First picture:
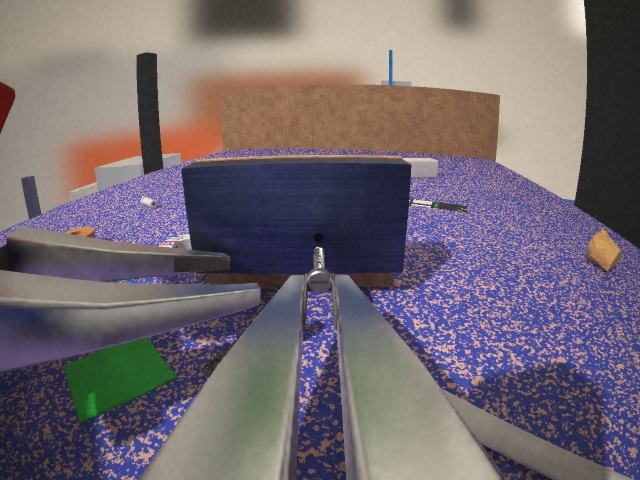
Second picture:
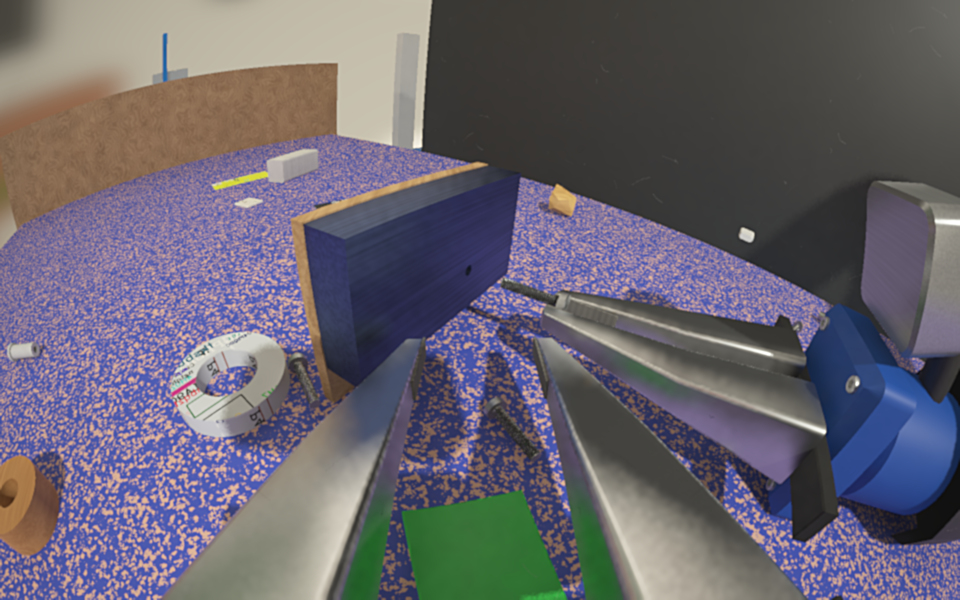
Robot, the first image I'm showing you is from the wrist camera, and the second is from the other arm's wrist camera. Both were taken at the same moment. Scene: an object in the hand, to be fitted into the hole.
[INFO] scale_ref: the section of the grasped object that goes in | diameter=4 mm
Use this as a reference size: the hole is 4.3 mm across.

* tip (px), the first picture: (319, 251)
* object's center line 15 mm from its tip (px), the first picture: (319, 270)
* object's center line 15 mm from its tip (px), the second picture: (542, 296)
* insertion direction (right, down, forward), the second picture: [-0.86, -0.33, 0.39]
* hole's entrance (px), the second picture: (468, 270)
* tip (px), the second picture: (502, 282)
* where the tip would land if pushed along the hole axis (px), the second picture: (468, 270)
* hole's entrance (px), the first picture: (319, 238)
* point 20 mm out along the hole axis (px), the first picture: (319, 258)
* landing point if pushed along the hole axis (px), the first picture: (319, 238)
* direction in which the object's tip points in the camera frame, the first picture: [-0.01, -0.37, 0.93]
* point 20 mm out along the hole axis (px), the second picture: (519, 288)
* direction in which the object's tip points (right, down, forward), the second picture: [-0.86, -0.33, 0.39]
